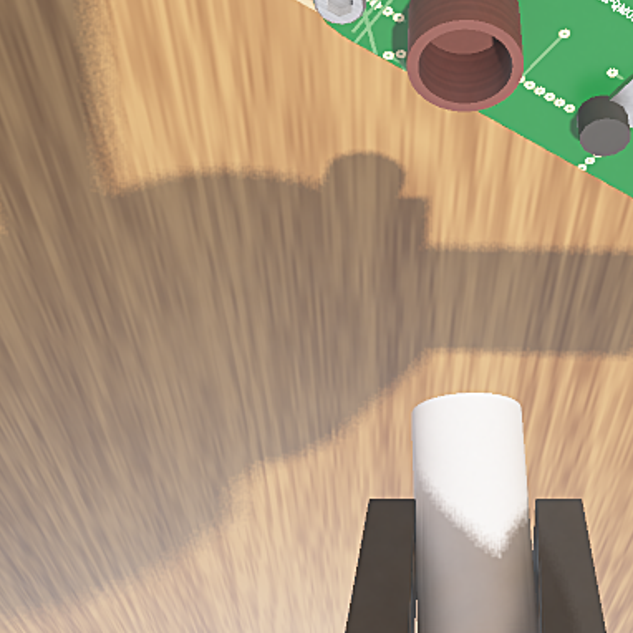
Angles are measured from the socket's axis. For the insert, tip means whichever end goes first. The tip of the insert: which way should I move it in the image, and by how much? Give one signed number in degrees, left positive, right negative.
-2°

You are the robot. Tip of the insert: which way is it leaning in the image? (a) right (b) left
b

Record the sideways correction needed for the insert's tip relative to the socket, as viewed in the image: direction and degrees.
Right, 2°

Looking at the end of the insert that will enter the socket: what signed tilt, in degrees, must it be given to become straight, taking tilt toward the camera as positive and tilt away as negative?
-15°

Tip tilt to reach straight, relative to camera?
15° away from the camera.

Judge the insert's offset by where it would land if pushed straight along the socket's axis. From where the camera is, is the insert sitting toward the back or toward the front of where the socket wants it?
back

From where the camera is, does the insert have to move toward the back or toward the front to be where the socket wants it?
front

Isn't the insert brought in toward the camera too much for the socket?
No
